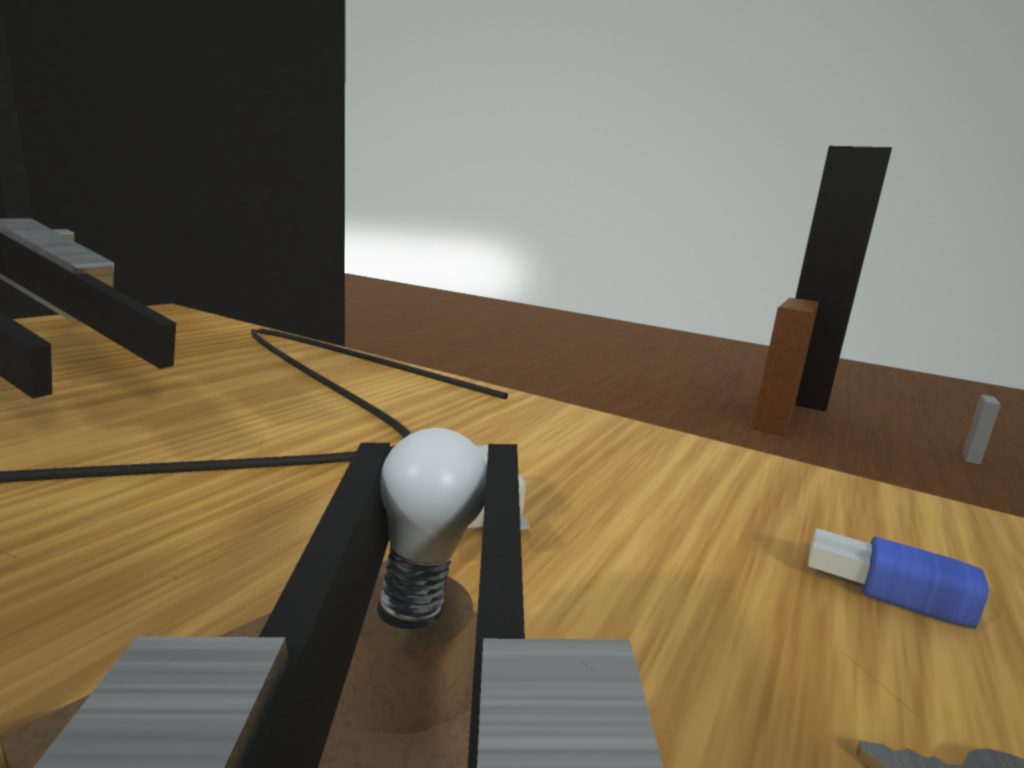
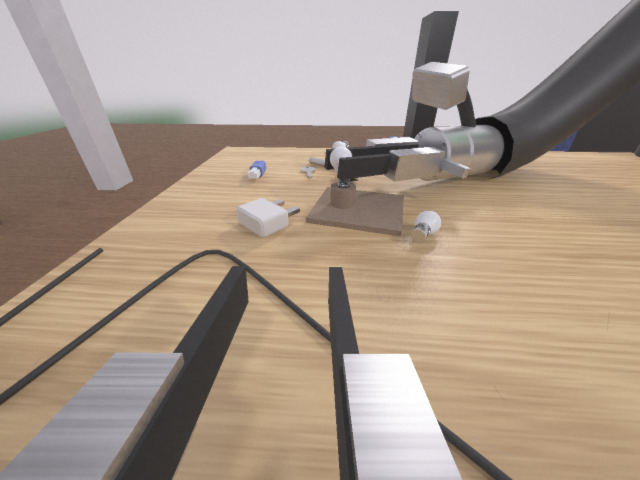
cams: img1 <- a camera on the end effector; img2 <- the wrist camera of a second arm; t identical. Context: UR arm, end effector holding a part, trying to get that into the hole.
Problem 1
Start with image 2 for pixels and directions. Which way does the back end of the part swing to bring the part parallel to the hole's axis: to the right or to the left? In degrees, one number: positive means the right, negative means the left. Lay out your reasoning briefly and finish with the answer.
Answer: Lower end at (344, 184)
30 mm back along its center line: (340, 152)
If it were straight, that would be at (345, 152)
The difference has a component of 5.7 px to the left
At about 1.13 px/mm, that's 5.7 / 1.13 = 5.0 mm
Its back end leans asin(5.0 / 30) = 10° that way, so its lower end points to the right
Final answer: 10
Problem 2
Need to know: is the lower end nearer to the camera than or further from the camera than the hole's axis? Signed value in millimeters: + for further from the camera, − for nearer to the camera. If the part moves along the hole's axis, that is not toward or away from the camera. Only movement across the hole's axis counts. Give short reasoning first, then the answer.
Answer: Image 2: lower end at (344, 184), hole at (343, 186)
Image 1: lower end at (410, 604), hole at (410, 606)
Let g be the gap along the axis, d the offset away from image 2's camera, and s the offset to the right in image 2
s ≈ 0.7 mm
In image 2 it looks 1.2 mm out along the axis: 0.93 g + 0.37 d = 1.2
In image 1 it looks 0.0 mm across the axis (right is positive): 0.77 d - 0.64 s = 0.0
Solving: g = 1.1 mm, d = 0.6 mm
Final answer: 0.6
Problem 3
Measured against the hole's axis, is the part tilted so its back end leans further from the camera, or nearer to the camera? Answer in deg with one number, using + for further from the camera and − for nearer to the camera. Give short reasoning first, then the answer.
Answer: If it were straight, the part would be seen about 69° from end-on
It's seen about 72° from end-on
Its back end leans 72 - 69 = 3° further from the camera, so its lower end points nearer to the camera
Final answer: 3
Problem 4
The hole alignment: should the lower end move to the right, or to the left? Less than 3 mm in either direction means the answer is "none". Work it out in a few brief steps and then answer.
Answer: Lower end at (344, 184), hole at (343, 186)
Gap along the axis ≈ 1.1 mm
Pushed straight in, it lands at (344, 185)
Its miss has a component of 0.7 px to the right
Scale that way ≈ 1.06 px/mm
Offset = 0.7 / 1.06 = 0.7 mm
Final answer: none
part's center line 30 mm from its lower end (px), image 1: (440, 455)
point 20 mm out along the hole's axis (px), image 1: (414, 513)
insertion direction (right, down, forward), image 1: [-0.08, 0.95, 0.29]
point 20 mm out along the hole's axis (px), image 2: (344, 165)
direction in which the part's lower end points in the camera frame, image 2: [0.16, 0.86, 0.49]
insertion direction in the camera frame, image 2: [0.00, 0.83, 0.55]
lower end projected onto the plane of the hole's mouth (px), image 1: (410, 609)
